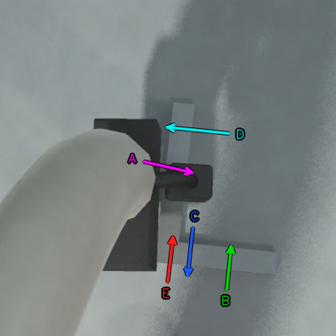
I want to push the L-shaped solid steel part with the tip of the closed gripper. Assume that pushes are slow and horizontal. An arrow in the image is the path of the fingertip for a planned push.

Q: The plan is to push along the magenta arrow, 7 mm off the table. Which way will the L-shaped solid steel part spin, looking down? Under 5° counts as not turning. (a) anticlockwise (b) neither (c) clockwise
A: c
